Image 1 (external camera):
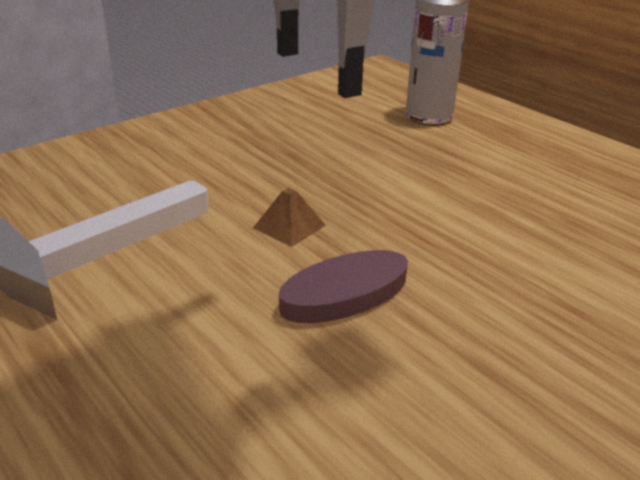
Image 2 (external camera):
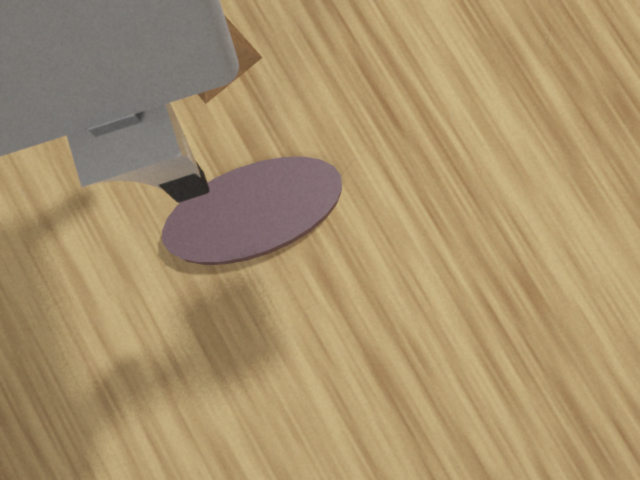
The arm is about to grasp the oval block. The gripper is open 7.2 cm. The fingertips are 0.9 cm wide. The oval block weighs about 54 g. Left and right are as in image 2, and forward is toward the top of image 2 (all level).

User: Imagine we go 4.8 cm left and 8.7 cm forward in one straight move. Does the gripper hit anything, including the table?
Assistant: No
